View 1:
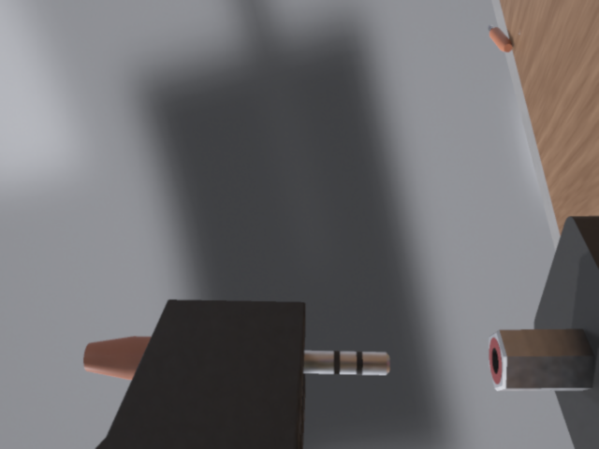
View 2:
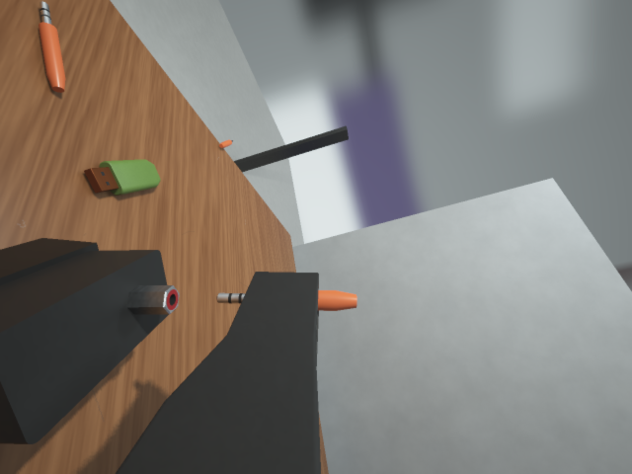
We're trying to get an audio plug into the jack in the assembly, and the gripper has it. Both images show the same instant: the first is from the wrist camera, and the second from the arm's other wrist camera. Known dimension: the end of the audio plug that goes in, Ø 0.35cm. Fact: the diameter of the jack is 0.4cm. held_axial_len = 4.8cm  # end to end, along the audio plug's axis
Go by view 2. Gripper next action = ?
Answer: It's lined up and straight, so push it straight in.
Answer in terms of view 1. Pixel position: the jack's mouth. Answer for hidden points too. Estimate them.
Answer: (495, 360)
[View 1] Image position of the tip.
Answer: (389, 363)
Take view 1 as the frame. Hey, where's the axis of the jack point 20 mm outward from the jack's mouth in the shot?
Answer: (365, 361)
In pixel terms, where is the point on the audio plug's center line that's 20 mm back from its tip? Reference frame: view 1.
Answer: (261, 360)
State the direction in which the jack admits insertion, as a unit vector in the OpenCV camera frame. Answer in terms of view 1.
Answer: [1.00, -0.02, -0.05]
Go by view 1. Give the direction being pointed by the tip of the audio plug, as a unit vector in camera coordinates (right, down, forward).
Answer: [1.00, 0.01, -0.04]
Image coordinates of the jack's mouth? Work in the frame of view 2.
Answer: (172, 299)
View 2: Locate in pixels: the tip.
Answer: (217, 298)
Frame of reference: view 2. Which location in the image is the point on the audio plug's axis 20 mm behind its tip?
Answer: (275, 299)
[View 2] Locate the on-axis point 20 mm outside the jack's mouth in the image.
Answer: (228, 299)
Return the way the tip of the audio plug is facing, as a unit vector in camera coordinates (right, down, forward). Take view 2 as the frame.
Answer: [-1.00, -0.01, 0.04]
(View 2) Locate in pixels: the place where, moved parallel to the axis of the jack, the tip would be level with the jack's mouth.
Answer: (172, 298)
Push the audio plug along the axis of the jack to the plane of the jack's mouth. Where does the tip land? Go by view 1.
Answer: (494, 362)
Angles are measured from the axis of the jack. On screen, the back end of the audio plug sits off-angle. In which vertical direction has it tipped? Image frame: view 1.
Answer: Up
